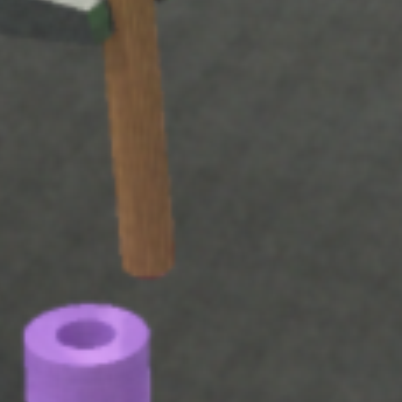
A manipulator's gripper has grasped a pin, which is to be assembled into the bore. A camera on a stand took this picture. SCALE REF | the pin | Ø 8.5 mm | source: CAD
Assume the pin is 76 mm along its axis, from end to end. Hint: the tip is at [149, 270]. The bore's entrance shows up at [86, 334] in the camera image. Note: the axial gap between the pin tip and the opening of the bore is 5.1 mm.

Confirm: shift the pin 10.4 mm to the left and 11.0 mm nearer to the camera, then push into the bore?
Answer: No. Tilt the pin's upper end 3 degrees to the right and 2 degrees further from the camera, pivoting on its tip. Then make that move, and slide it straight in.
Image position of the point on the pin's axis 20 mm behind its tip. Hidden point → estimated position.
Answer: [140, 160]
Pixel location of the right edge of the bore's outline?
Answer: [116, 333]
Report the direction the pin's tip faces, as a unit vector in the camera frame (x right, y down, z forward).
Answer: [0.10, 0.90, 0.43]
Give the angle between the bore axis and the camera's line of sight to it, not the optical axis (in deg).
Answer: 61
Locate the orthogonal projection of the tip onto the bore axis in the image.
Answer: [84, 305]
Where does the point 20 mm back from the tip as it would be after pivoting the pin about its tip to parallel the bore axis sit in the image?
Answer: [145, 157]
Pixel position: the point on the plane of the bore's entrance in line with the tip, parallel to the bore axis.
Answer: [150, 298]
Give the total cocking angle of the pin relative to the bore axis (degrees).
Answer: 4
